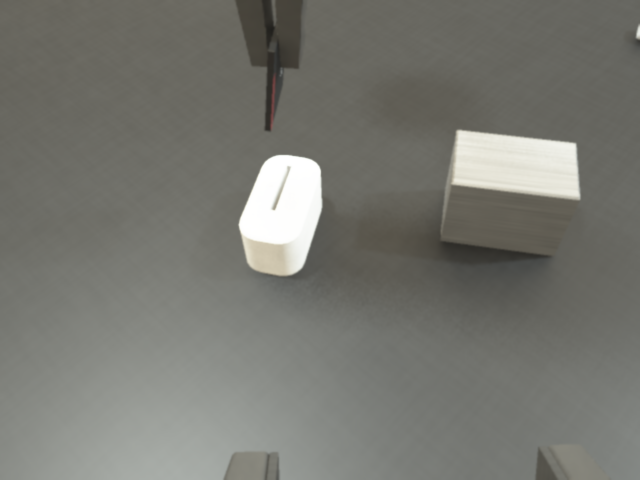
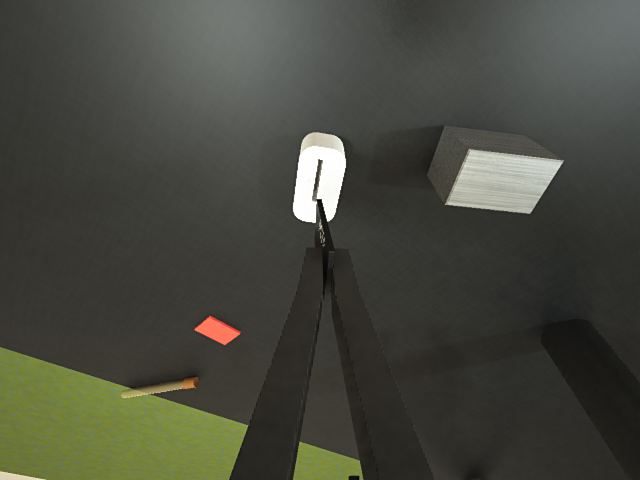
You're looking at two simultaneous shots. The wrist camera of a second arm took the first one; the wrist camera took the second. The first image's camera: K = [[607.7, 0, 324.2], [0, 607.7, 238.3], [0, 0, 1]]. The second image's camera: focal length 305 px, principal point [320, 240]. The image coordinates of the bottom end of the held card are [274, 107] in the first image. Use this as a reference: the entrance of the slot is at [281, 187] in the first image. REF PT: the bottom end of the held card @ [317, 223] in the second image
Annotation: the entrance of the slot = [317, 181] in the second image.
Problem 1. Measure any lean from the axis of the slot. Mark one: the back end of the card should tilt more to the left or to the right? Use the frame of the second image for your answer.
left
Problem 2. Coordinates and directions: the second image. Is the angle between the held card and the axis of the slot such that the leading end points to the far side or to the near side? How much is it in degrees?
1° to the near side
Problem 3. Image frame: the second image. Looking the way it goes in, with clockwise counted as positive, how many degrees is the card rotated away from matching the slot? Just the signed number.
-6
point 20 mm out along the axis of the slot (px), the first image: [276, 150]
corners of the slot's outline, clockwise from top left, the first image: [286, 164], [292, 165], [275, 211], [268, 210]
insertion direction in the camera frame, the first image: [0.03, 0.61, 0.79]
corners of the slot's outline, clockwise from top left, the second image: [318, 158], [323, 159], [316, 202], [311, 201]
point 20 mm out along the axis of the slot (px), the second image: [316, 200]
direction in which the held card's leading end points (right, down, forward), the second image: [-0.13, -0.62, 0.77]
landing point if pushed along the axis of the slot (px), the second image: [318, 180]
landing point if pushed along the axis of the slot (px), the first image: [283, 186]
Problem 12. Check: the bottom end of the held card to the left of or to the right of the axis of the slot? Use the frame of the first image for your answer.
right
